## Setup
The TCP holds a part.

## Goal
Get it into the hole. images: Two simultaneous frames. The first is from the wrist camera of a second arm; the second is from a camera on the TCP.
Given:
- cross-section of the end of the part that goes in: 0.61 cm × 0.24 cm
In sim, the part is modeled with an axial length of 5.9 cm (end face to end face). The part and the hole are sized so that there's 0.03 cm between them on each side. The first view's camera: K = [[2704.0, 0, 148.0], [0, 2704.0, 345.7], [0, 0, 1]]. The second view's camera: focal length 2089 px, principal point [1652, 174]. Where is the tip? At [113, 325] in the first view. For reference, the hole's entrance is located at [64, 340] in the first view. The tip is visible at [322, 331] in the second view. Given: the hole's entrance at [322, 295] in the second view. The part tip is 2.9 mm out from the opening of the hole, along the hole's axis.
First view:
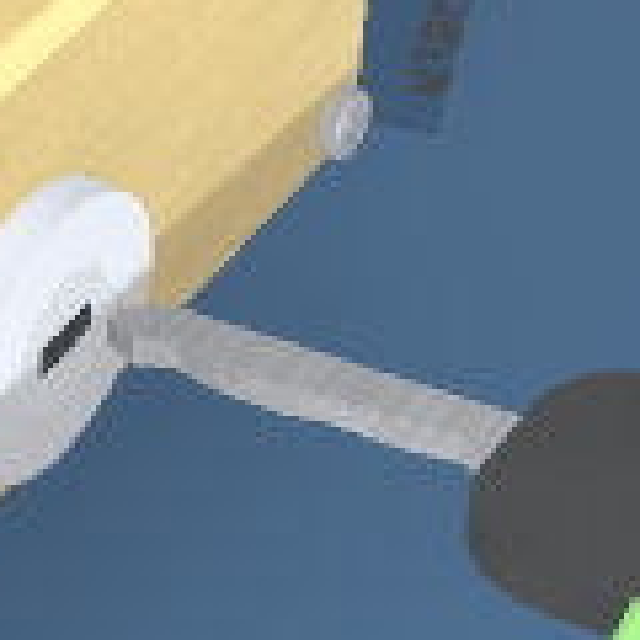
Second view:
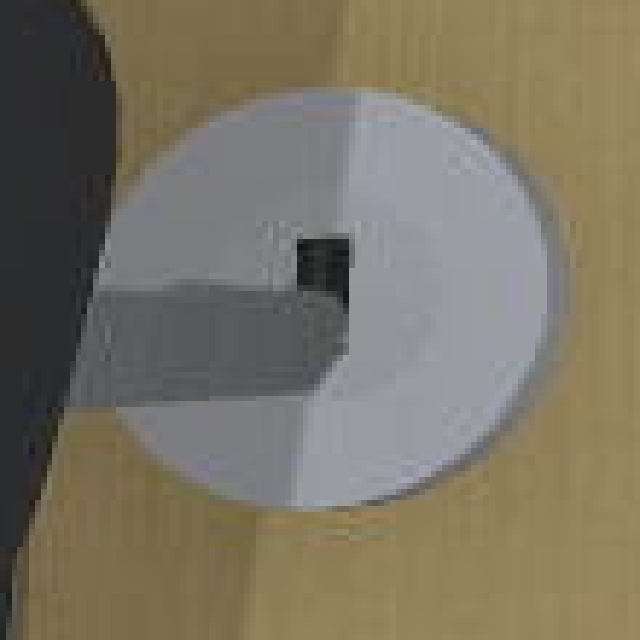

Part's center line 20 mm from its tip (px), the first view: [356, 403]
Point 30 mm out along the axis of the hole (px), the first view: [418, 509]
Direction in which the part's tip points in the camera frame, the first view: [-0.87, -0.28, 0.41]
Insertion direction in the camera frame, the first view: [-0.84, -0.39, 0.38]
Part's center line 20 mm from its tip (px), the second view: [160, 332]
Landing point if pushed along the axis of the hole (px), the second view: [347, 334]
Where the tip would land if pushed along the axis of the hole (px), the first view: [81, 310]
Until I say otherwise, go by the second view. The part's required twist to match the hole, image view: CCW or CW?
CCW
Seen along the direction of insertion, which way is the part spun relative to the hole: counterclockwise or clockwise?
It's spun clockwise.
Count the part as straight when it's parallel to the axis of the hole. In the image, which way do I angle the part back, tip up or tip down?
Tip down
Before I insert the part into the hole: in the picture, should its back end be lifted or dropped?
Lifted
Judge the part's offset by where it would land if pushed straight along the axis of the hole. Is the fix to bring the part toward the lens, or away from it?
Away from the lens, 2 mm.
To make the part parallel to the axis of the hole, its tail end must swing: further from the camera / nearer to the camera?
Further
